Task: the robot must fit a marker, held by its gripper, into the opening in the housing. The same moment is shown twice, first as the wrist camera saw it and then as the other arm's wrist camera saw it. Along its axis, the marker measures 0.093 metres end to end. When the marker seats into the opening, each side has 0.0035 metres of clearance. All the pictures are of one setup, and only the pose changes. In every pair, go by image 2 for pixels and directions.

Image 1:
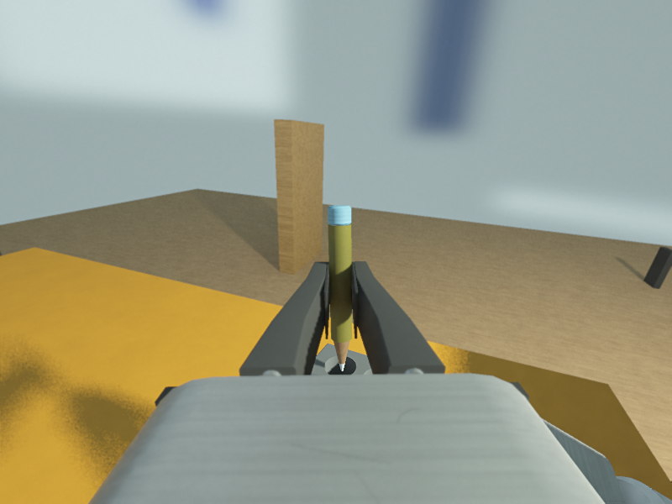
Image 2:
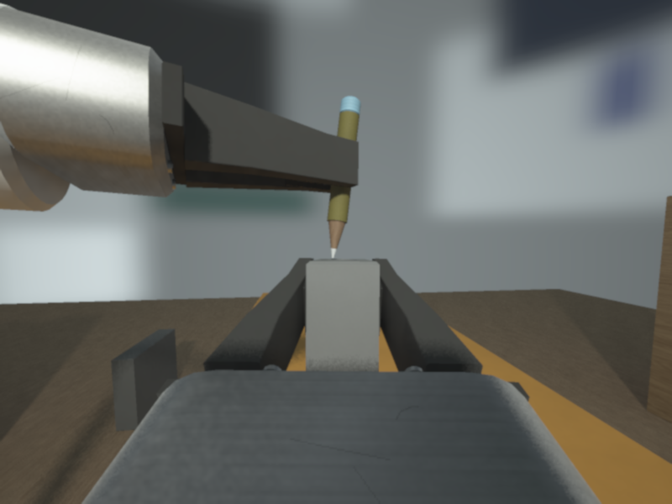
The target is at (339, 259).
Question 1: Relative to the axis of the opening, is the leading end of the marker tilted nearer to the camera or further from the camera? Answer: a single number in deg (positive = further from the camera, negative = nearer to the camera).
-4

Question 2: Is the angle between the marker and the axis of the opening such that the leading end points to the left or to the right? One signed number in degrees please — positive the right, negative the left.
-6

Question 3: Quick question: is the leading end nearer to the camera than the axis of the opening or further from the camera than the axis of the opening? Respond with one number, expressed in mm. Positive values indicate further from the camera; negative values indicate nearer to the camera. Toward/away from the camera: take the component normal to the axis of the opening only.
-3

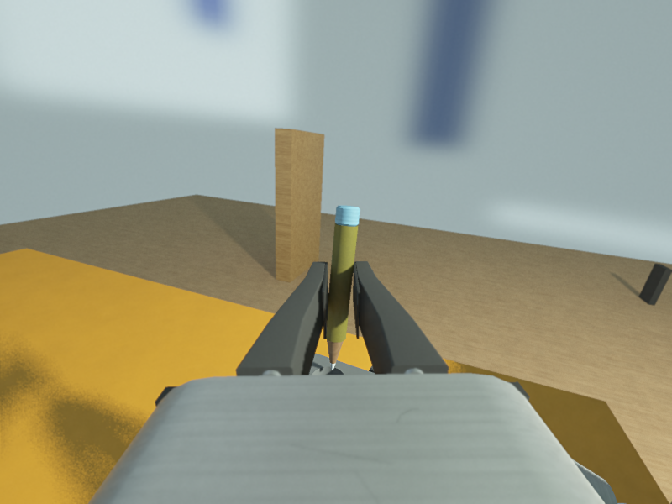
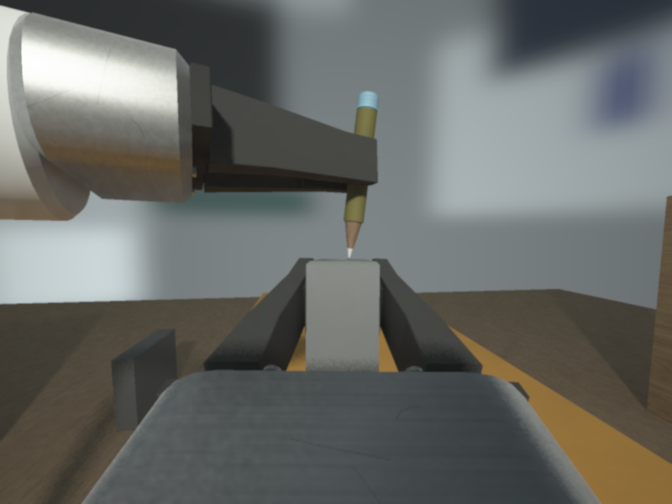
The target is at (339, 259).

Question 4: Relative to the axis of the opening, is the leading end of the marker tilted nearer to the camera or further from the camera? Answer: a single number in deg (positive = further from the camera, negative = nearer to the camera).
+2

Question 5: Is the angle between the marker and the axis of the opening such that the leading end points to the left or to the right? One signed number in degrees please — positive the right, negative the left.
-6

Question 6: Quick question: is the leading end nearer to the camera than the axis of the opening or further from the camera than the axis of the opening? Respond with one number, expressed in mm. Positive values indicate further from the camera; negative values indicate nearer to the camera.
0

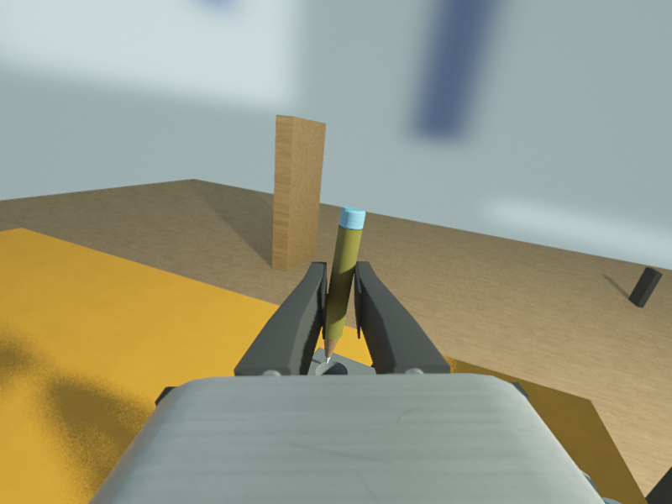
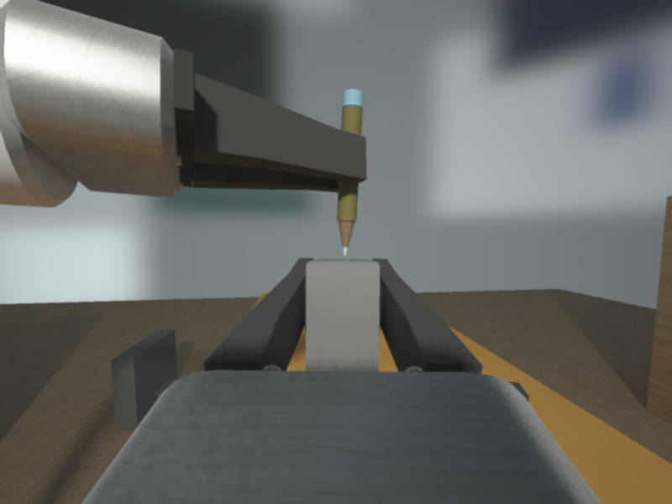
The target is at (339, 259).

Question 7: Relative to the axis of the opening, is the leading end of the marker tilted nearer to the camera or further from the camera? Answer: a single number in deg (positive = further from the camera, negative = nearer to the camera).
+5

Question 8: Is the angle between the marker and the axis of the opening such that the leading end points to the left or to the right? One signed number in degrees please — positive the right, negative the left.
-2

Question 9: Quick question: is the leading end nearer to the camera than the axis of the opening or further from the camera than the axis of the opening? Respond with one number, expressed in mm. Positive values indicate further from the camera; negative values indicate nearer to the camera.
+5

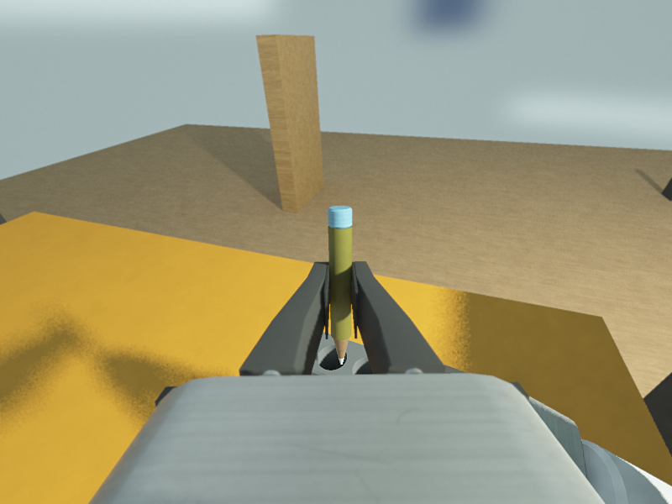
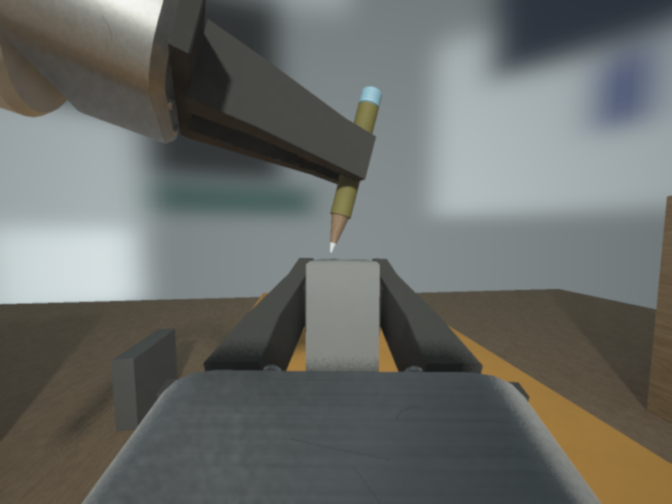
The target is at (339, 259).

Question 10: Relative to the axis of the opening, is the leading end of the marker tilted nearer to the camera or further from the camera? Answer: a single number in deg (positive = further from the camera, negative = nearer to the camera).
-2

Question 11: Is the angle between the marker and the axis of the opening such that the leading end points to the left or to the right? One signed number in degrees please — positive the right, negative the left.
-14

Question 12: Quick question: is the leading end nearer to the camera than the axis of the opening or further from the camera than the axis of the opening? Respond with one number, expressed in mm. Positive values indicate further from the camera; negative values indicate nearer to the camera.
-9

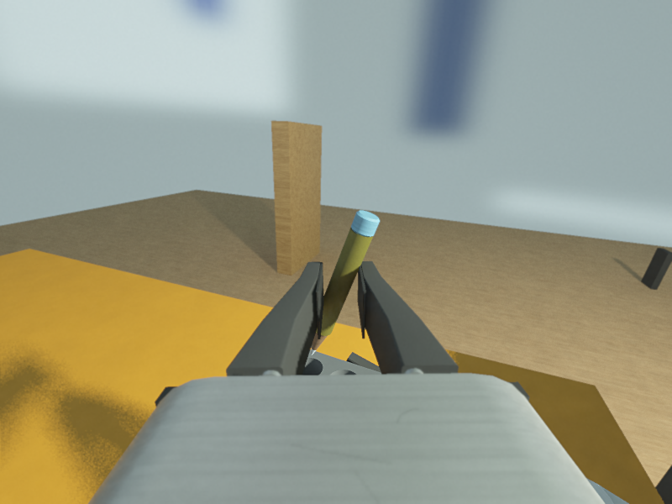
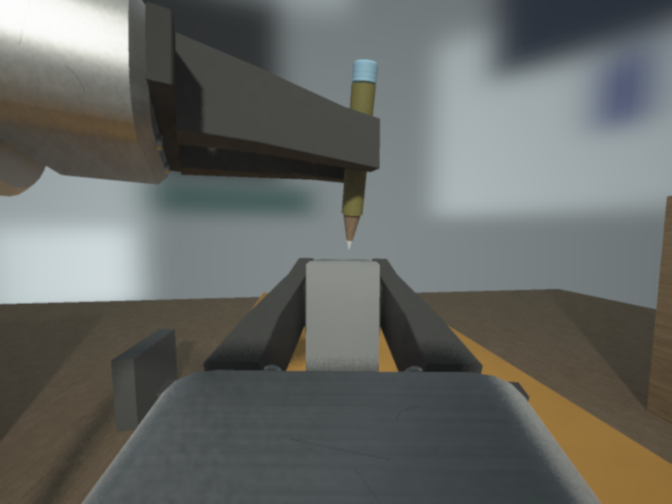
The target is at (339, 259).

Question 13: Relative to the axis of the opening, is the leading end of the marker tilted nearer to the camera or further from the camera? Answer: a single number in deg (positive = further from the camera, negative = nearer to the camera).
+20

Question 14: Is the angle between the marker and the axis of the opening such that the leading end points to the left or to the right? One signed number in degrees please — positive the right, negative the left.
-4

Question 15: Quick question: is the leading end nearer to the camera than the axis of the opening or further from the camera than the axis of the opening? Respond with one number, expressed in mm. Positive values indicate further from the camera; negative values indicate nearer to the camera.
0

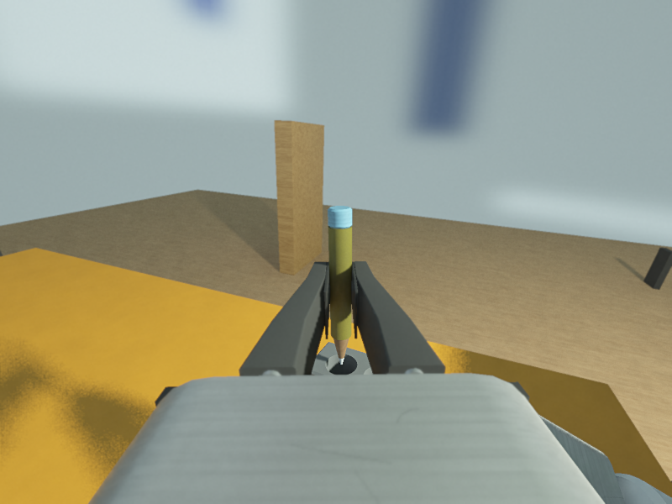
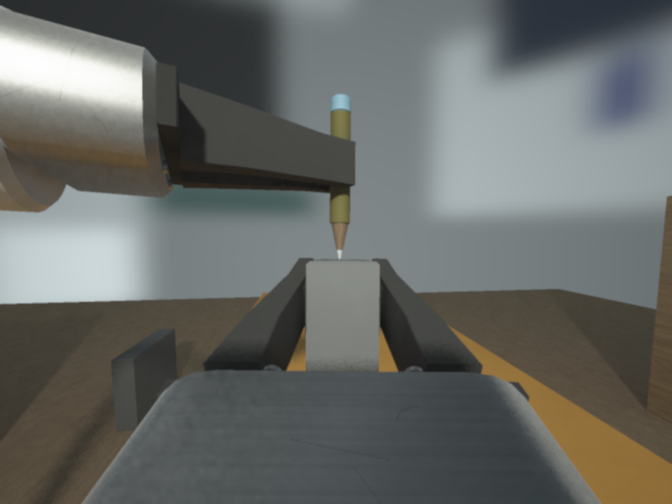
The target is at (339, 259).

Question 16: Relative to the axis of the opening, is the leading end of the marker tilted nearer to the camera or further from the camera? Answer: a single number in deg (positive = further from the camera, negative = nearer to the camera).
0

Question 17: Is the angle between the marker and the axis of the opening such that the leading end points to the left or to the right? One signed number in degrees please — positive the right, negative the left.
0

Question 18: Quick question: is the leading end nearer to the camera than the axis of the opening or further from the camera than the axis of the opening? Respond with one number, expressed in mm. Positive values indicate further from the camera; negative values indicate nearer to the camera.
0
